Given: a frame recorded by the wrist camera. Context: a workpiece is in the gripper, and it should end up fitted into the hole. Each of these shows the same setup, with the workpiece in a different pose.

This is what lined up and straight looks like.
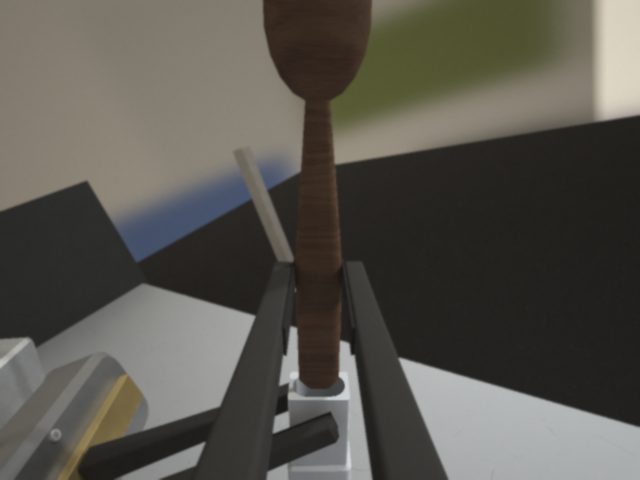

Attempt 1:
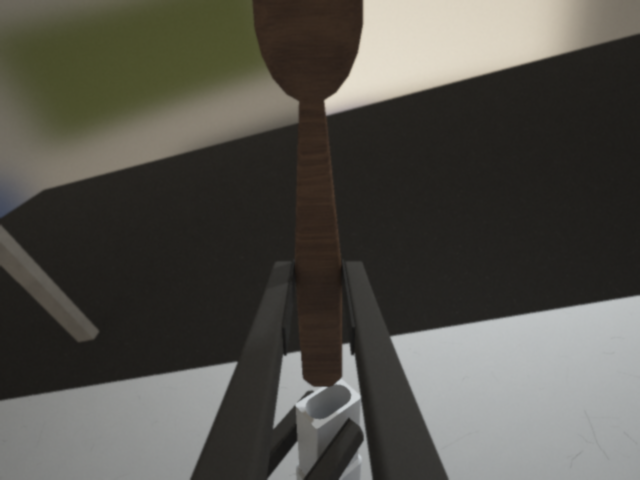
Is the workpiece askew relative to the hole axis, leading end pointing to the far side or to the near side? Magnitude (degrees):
1° to the far side
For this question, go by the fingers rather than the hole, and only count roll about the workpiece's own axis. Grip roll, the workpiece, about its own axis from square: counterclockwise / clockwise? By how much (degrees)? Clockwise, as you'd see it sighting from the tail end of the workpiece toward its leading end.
0°
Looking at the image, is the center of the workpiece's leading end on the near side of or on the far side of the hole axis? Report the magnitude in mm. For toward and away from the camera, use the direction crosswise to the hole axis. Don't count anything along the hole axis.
1.0 mm to the far side
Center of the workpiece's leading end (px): [322, 383]

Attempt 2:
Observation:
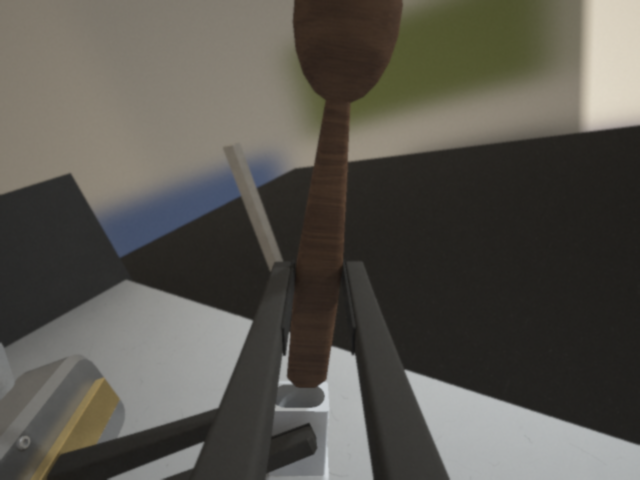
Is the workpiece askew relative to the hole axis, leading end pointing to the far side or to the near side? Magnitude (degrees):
0°
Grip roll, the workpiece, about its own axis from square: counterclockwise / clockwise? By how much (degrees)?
4° counterclockwise
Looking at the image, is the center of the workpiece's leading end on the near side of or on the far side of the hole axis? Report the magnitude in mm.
2.6 mm to the far side
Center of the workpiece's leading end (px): [306, 384]

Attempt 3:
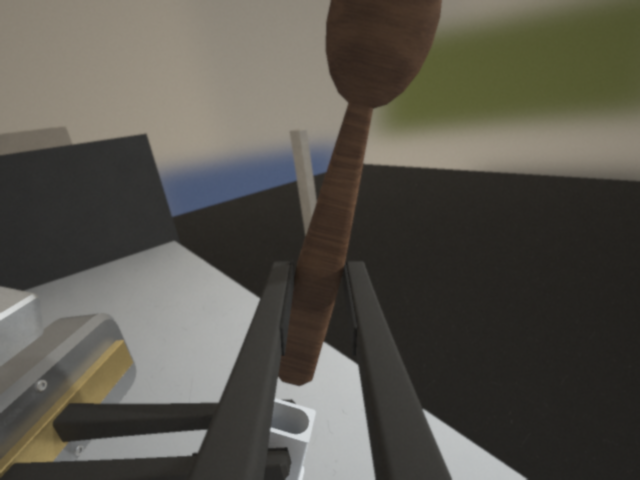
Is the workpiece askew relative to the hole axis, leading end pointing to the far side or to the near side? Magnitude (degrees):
1° to the near side
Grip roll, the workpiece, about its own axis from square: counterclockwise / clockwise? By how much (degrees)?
7° clockwise
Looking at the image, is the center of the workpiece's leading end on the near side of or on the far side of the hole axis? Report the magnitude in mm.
7.2 mm to the far side
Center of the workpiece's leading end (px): [291, 380]

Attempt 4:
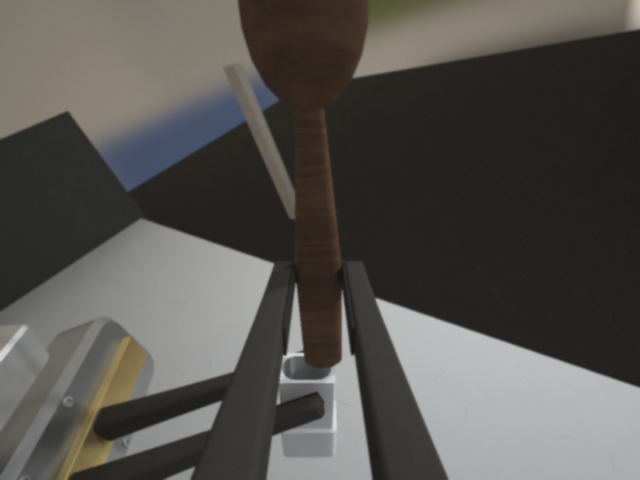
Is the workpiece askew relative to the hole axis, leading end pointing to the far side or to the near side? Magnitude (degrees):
0°
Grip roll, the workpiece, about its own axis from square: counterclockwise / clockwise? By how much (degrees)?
0°
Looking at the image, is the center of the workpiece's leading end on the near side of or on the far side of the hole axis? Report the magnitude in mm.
1.4 mm to the far side
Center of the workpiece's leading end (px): [323, 363]

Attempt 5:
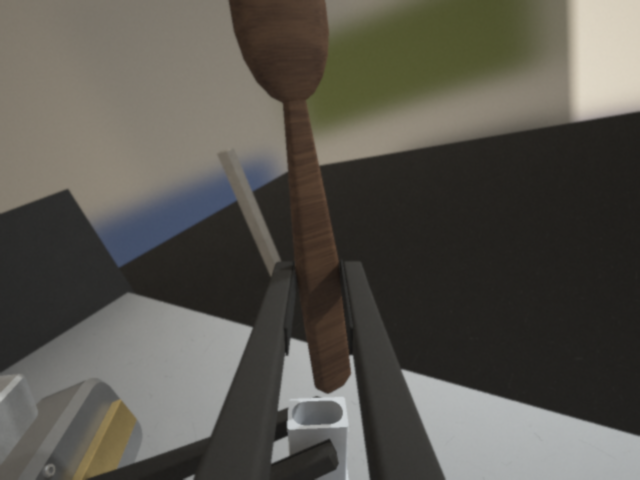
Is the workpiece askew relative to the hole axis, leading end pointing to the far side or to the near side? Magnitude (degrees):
1° to the near side
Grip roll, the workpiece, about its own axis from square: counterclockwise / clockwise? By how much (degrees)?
30° counterclockwise
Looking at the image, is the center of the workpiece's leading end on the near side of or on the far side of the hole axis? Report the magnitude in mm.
1.1 mm to the far side
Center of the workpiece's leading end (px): [334, 386]

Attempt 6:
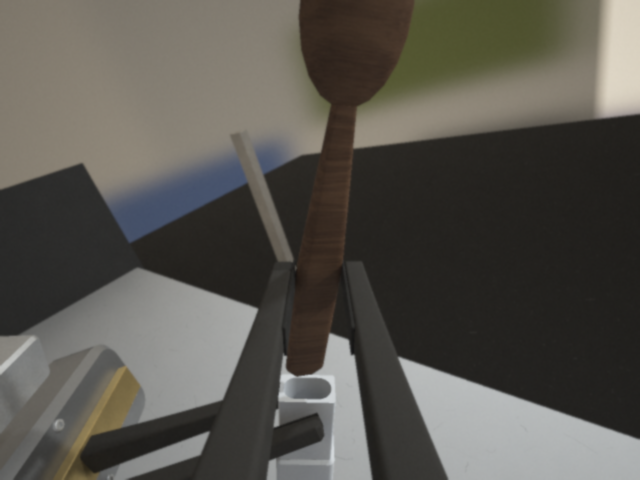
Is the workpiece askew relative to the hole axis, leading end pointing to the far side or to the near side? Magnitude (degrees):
5° to the far side
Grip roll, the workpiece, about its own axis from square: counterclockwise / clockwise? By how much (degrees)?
16° counterclockwise
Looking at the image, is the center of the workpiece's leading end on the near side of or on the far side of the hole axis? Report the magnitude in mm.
0.8 mm to the near side
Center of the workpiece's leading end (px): [303, 371]

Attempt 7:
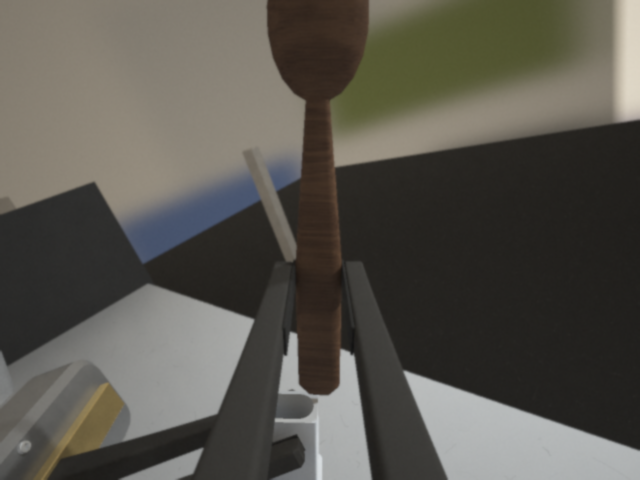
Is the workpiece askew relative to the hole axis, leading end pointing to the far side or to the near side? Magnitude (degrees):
4° to the near side
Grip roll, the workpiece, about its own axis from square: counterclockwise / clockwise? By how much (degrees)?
6° clockwise
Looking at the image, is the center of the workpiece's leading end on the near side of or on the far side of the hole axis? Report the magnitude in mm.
2.3 mm to the far side
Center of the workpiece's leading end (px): [319, 391]
